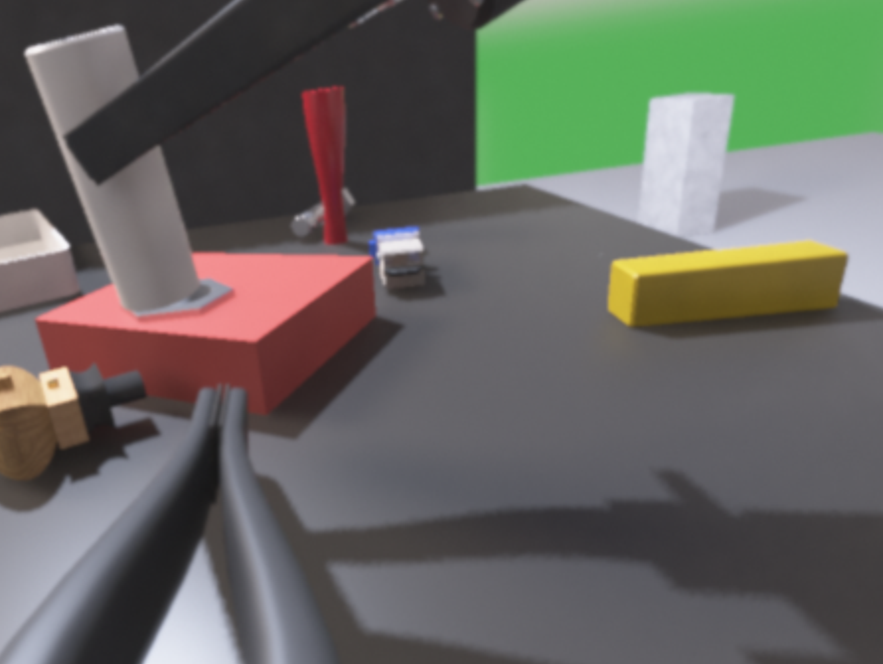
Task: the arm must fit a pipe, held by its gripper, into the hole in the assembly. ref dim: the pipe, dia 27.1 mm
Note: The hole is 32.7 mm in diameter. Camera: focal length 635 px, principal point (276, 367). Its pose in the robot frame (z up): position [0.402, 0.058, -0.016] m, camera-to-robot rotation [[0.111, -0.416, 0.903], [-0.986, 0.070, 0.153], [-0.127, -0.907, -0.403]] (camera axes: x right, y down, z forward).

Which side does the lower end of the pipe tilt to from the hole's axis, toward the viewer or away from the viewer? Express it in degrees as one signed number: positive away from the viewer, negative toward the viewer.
+6.4

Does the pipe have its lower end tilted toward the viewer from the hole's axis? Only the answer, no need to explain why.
No

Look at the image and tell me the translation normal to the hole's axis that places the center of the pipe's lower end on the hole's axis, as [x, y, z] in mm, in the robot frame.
[70.7, 17.7, 0.0]

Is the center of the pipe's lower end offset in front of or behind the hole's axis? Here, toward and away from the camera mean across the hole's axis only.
In front

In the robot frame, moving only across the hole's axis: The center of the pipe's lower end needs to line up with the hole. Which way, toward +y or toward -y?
+y

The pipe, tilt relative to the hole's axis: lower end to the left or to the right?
Right

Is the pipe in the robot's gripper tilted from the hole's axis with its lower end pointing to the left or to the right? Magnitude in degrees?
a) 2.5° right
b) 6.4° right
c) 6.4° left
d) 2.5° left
b

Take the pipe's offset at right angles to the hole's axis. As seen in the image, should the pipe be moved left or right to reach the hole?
Right

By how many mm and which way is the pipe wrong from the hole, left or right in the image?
6 mm left

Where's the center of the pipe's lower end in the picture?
(160, 291)

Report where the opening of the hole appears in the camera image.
(176, 294)

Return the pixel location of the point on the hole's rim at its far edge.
(174, 285)

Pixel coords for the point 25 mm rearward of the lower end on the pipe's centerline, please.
(136, 220)

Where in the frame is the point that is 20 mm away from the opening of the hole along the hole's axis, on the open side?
(167, 251)

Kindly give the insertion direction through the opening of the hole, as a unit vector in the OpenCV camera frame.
[0.13, 0.91, 0.40]

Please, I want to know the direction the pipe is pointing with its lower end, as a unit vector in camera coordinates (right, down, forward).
[0.21, 0.83, 0.51]

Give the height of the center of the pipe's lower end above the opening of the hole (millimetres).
23

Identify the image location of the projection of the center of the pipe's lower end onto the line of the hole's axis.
(166, 245)

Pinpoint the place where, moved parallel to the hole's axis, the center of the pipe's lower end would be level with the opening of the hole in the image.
(173, 354)

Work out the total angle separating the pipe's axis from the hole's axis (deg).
9.1
